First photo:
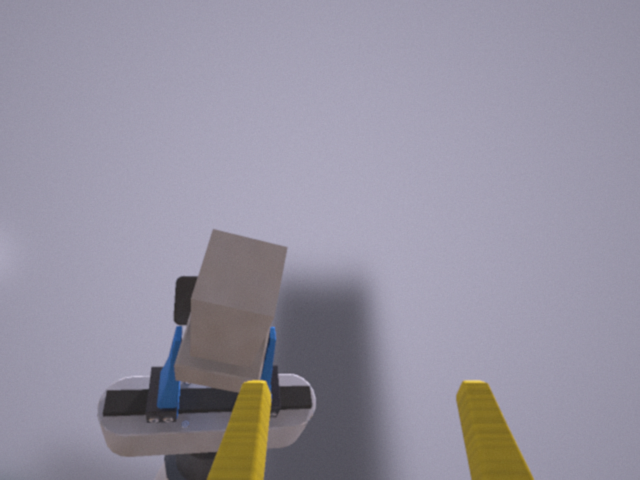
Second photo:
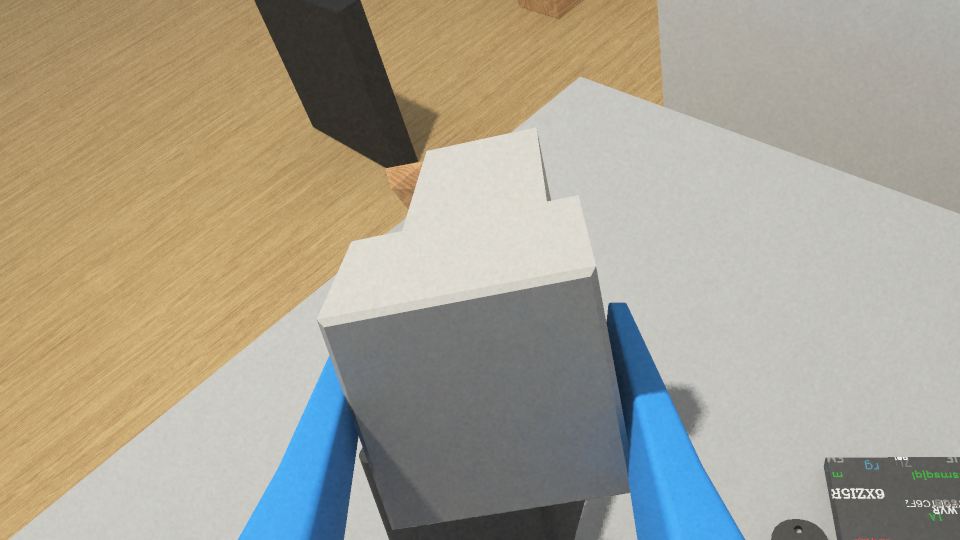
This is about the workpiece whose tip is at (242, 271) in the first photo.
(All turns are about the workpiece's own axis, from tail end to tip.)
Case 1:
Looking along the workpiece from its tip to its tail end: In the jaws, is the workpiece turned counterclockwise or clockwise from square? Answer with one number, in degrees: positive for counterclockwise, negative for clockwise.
-12
